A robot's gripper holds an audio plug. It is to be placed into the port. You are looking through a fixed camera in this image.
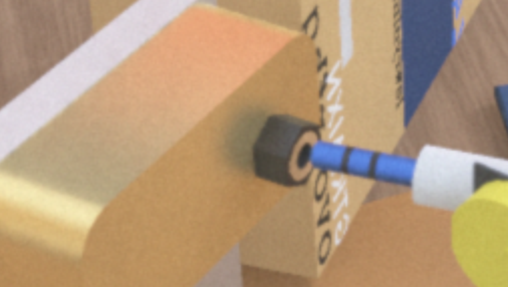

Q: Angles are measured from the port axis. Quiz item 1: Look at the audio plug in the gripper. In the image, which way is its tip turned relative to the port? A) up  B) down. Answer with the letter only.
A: B
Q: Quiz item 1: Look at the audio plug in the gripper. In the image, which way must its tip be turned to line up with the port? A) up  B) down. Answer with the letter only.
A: A
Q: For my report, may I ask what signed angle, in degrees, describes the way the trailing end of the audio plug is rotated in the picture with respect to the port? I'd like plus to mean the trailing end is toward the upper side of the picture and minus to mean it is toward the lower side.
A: +7°
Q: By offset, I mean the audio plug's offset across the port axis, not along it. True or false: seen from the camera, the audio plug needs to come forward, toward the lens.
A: False
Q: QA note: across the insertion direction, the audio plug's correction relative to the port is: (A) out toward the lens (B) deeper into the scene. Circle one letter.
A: B
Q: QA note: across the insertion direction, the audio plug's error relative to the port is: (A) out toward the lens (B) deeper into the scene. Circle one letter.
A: A
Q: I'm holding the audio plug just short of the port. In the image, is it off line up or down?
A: up
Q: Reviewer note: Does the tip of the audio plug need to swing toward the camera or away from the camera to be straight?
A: The tip needs to swing 8° away from the camera.
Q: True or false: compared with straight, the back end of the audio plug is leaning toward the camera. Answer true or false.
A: false
